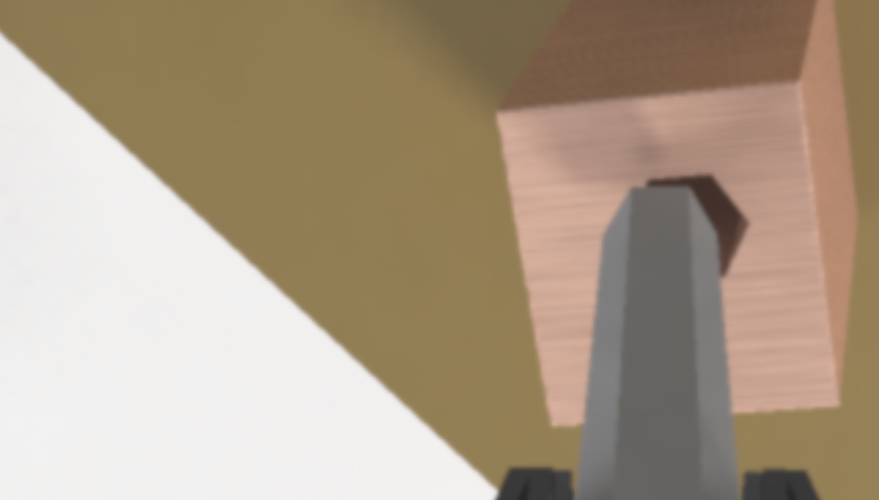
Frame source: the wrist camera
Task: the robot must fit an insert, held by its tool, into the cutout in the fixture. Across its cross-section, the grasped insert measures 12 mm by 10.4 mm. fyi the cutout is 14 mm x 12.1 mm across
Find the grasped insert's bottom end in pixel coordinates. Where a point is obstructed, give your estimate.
(659, 234)

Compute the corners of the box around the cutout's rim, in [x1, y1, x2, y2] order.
[627, 174, 747, 281]

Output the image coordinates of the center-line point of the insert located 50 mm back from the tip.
(658, 411)

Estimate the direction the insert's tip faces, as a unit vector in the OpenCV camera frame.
[0.02, -0.28, 0.96]

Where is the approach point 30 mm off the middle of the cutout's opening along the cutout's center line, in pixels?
(651, 339)

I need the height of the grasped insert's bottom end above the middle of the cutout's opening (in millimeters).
7.9 mm

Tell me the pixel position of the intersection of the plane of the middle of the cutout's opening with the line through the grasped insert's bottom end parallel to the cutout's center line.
(668, 208)

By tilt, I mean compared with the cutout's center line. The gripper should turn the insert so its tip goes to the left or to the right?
So the tip goes to the right.

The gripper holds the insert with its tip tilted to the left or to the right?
The tip is tilted to the left.

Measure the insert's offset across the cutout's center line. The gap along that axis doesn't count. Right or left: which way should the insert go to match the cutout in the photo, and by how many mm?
Right, 2.6 mm

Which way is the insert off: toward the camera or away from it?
Toward the camera, 1.5 mm.

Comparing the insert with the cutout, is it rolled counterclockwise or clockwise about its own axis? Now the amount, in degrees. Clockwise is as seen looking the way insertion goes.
Clockwise, 8 degrees

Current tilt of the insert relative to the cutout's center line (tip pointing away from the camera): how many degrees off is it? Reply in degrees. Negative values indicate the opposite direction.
6

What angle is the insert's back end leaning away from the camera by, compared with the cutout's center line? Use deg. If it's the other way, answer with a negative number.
-6
